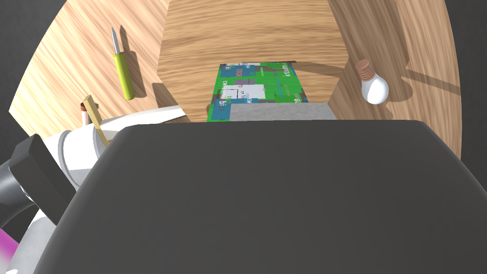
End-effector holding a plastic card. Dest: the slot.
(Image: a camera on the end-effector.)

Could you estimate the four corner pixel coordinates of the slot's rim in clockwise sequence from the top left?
[228, 65], [296, 60], [296, 62], [229, 68]
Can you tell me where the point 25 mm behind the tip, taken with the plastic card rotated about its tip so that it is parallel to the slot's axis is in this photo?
[256, 73]
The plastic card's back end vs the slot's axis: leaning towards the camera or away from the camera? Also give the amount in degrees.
away, 5°
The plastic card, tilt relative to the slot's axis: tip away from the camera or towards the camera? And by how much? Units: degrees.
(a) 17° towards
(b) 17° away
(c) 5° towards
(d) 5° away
c
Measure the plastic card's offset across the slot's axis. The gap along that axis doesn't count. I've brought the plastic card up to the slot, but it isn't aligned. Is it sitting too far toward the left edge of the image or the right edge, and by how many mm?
The left edge, 5.4 mm
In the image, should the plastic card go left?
No
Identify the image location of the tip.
[255, 63]
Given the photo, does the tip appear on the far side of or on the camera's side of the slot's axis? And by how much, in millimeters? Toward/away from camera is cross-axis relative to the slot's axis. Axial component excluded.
camera's side, 4.1 mm
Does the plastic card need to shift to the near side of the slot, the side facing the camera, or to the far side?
far
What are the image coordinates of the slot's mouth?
[262, 63]
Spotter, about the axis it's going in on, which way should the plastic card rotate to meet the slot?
Counterclockwise
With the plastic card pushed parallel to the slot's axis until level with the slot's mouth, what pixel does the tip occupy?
[255, 60]
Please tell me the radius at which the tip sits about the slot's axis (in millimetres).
6.8 mm
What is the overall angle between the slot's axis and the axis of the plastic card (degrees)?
5°
